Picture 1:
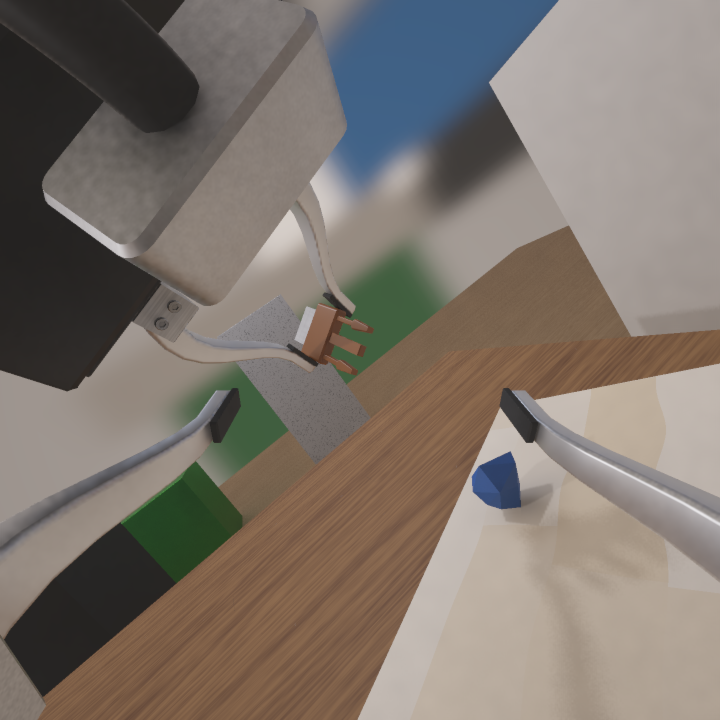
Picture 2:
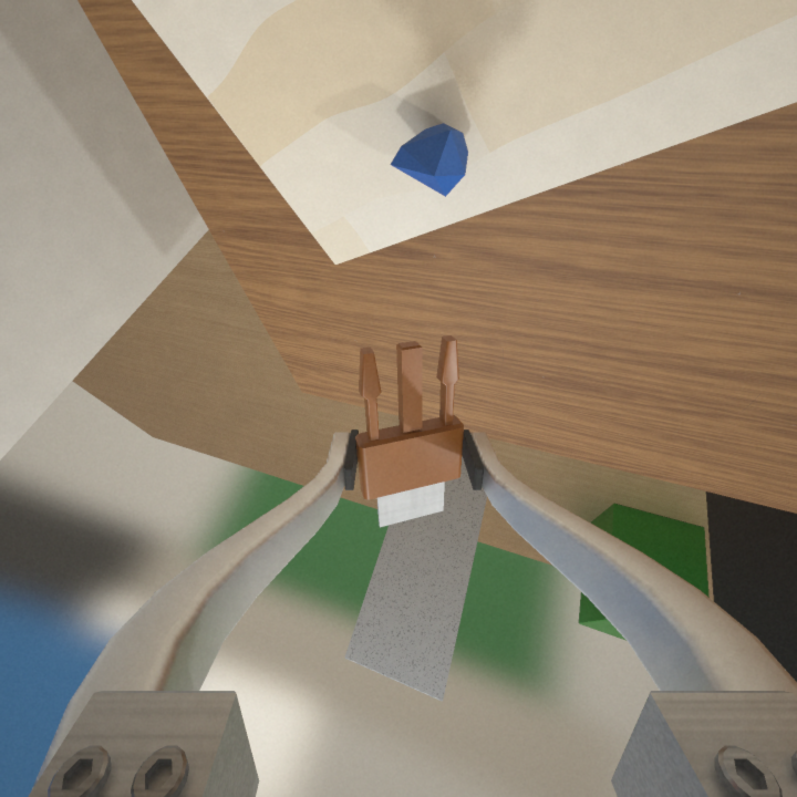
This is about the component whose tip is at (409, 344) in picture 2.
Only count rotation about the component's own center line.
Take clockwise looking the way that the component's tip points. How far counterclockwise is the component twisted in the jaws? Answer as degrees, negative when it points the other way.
-17
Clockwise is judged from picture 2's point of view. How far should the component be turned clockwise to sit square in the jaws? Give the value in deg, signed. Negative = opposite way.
+17
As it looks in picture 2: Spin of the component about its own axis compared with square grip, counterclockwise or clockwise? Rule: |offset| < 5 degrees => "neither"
counterclockwise
